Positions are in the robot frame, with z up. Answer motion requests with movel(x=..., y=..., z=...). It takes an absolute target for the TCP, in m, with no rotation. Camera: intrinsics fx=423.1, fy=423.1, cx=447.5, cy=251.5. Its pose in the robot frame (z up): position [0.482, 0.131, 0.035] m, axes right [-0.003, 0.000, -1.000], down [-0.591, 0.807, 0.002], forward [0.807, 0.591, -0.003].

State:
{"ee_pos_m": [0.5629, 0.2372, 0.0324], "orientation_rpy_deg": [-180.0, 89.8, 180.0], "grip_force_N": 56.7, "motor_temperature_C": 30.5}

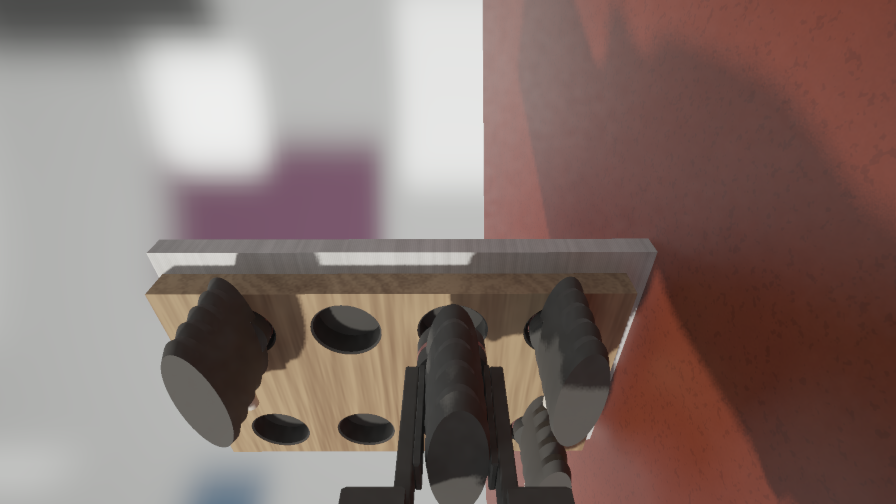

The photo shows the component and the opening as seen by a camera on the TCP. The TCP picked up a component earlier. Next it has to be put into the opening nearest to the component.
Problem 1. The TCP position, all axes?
[0.5629, 0.2372, 0.0324]
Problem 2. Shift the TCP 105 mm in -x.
movel(x=0.4579, y=0.2372, z=0.0324)
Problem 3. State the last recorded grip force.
56.7 N
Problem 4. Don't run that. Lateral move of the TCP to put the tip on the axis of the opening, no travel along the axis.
movel(x=0.5629, y=0.2482, z=0.0316)
